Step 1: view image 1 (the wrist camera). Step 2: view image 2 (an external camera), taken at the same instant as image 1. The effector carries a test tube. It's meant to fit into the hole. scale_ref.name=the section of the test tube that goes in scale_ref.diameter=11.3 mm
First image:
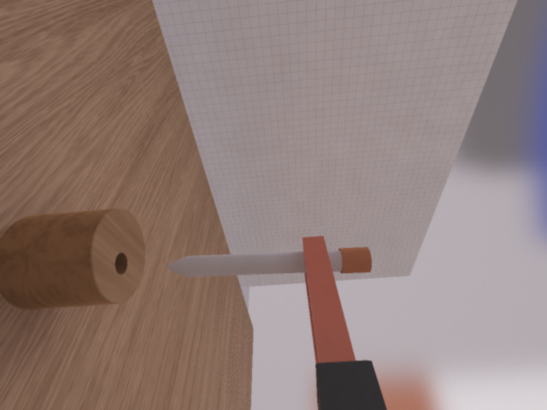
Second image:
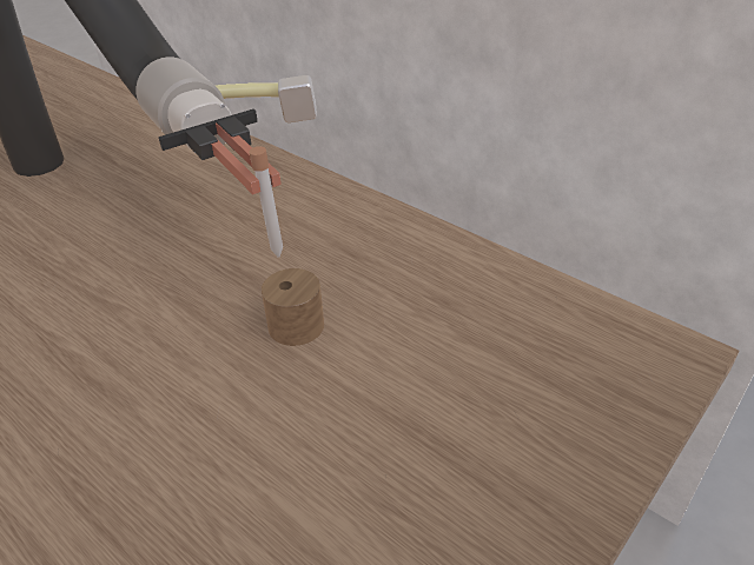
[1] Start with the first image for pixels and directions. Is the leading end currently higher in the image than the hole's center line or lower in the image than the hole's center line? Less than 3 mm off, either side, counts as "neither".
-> lower
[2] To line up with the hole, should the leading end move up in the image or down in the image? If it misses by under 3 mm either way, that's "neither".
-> up
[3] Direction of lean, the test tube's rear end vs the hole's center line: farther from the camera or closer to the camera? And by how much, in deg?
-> 1 degree farther
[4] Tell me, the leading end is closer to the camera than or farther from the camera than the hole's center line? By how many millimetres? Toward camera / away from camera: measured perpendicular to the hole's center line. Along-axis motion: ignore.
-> 5 mm closer
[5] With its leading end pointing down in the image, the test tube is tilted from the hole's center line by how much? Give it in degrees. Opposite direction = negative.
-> -2
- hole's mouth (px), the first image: [121, 263]
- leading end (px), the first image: [168, 267]
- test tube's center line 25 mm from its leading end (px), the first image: [214, 265]
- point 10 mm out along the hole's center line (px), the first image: [138, 262]
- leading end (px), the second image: [278, 256]
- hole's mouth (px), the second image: [285, 285]
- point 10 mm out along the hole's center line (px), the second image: [284, 277]
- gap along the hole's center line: 30 mm
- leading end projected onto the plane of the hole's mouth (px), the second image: [282, 281]
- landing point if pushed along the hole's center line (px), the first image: [115, 271]
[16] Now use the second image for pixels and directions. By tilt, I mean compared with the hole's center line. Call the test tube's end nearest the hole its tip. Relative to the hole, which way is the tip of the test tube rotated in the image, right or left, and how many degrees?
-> Right, 2 degrees
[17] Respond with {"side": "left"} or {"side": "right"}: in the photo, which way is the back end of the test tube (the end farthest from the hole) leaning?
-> {"side": "left"}
